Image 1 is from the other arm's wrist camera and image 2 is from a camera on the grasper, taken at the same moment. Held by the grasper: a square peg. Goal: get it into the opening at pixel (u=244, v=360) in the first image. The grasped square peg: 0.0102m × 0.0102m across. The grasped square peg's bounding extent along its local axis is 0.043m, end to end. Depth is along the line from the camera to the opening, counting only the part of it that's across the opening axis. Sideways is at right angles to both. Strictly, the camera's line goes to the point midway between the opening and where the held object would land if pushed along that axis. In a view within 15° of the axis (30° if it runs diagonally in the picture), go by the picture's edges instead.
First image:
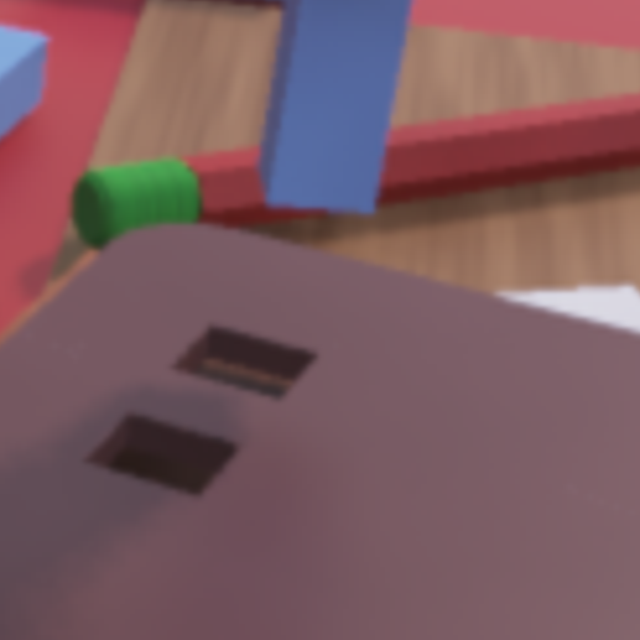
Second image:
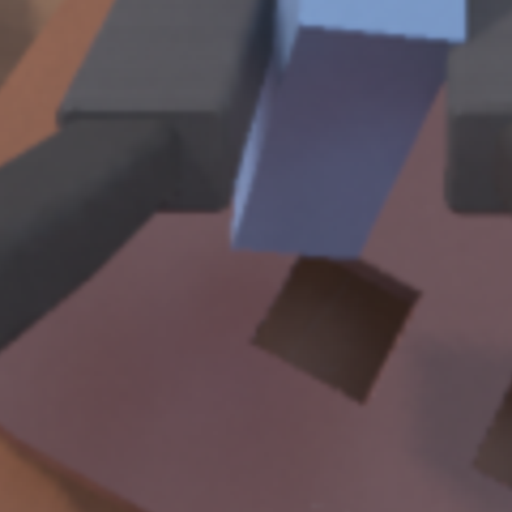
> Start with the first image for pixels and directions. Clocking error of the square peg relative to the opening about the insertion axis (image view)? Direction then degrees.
CCW 25 deg
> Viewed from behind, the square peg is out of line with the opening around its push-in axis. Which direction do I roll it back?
Clockwise
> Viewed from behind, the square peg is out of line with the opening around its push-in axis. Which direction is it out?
Counterclockwise
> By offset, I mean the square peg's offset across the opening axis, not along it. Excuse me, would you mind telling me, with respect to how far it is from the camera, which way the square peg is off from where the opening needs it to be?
Too far from the camera
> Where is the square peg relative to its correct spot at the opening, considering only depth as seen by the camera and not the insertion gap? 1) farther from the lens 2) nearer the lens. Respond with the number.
1
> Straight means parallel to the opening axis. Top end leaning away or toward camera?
away
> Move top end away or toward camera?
toward
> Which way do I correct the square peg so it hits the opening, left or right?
left
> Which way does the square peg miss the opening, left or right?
right
